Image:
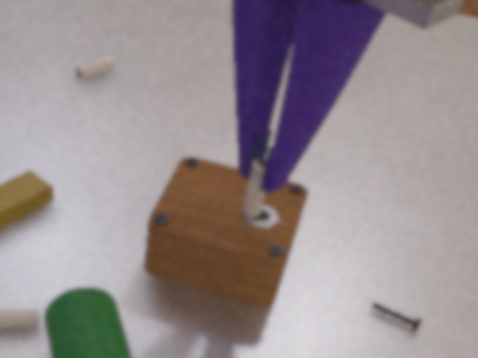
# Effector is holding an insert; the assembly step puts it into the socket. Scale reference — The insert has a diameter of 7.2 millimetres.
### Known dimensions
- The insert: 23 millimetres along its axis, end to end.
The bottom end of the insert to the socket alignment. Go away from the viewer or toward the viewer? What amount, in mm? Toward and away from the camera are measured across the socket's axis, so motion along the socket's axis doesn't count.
1.2 mm toward
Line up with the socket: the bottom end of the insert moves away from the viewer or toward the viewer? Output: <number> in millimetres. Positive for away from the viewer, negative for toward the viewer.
-1.2
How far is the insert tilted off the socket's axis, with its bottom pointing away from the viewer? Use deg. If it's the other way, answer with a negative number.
1
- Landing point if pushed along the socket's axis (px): (251, 211)
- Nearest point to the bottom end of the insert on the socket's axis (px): (260, 214)
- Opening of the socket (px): (260, 215)
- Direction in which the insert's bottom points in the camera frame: [-0.07, 0.66, 0.75]
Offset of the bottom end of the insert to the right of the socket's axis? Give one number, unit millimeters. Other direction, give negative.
-4.2
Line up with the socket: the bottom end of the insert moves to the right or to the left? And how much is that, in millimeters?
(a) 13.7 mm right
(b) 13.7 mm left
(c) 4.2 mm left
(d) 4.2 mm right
d
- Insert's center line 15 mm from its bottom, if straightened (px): (258, 180)
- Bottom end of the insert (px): (251, 210)
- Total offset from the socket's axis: 4.4 mm
